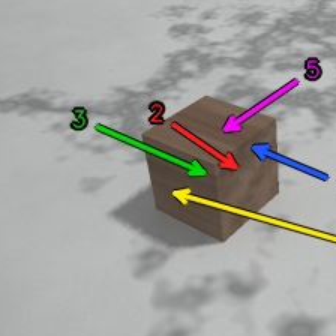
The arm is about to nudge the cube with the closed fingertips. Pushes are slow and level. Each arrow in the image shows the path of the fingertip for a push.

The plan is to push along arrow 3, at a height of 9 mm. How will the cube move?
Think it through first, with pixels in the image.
The push goes from (97, 127) to (203, 172).
In the image, it goes mostly right.
The center of mass is at (214, 165). Projected to the push's height, it's at (215, 178).
The push's line passes through the center of mass.
Pushing right, through the center of mass, slides it with almost no turn.
Answer: It slides along with almost no turn.
